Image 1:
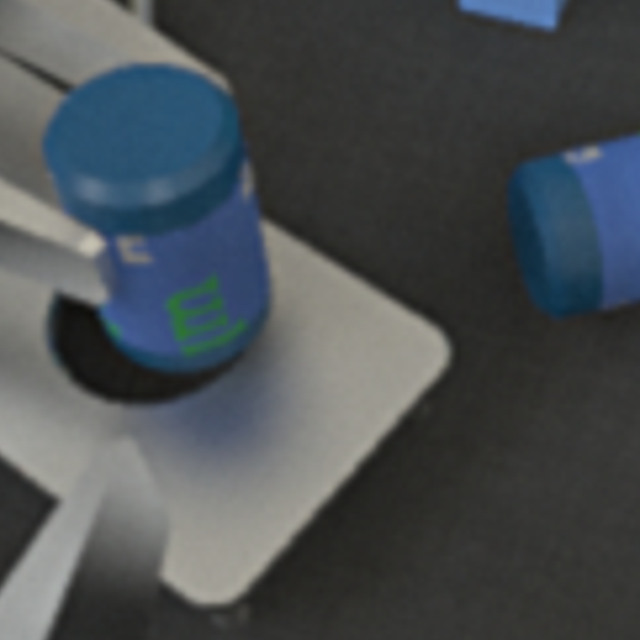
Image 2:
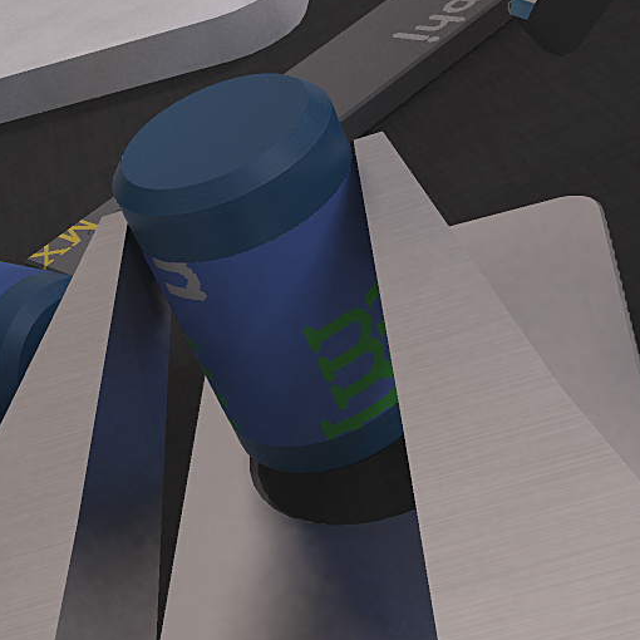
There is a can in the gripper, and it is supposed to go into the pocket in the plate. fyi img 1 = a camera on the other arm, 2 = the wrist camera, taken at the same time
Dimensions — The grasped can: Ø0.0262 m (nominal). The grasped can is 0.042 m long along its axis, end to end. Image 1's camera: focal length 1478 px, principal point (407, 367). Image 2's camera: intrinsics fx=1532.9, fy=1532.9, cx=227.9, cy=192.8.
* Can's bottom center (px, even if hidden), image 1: (191, 307)
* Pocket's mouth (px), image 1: (151, 315)
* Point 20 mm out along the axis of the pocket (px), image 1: (126, 239)
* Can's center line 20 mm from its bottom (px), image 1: (167, 226)
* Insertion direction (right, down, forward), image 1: [0.03, 0.52, 0.85]
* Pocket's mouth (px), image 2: (379, 426)
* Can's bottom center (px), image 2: (342, 407)
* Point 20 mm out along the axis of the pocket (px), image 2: (325, 293)
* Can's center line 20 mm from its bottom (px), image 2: (284, 281)
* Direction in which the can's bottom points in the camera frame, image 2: [0.37, 0.80, 0.47]
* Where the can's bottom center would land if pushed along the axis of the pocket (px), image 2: (344, 411)
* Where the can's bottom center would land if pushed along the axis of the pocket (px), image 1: (192, 310)
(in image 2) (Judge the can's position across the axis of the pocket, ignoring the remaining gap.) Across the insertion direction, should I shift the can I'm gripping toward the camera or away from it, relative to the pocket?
I should shift it toward the camera.
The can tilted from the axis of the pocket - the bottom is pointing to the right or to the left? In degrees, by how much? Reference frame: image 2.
Right, 2°
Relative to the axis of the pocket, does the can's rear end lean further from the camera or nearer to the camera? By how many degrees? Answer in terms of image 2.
Nearer, 2°
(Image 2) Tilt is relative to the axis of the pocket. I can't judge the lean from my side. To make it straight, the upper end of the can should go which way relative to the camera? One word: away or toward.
away
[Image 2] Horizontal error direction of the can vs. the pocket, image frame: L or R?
L
